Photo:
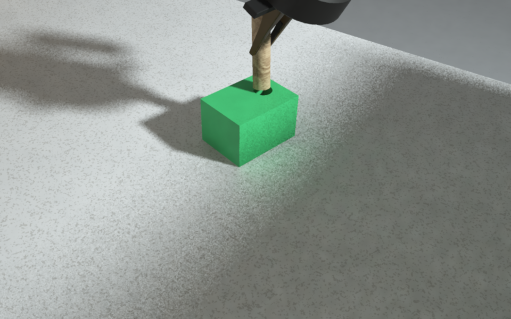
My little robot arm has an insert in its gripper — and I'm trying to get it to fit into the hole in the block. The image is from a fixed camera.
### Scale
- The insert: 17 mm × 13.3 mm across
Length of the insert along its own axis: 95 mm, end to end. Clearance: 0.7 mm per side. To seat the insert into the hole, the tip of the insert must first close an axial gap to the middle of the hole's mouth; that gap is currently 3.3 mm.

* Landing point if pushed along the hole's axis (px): (261, 89)
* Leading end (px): (261, 86)
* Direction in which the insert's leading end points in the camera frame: [0.02, 0.82, 0.58]

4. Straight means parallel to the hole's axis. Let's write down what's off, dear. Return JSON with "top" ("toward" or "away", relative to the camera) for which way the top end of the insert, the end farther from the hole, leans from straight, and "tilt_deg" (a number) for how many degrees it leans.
{"top": "away", "tilt_deg": 5}
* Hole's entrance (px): (262, 90)

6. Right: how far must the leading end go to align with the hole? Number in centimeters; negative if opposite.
0.14
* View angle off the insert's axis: 63°

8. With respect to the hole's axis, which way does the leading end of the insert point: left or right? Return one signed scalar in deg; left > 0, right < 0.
-3
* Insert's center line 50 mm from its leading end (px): (261, 35)
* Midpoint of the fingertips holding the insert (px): (259, 49)
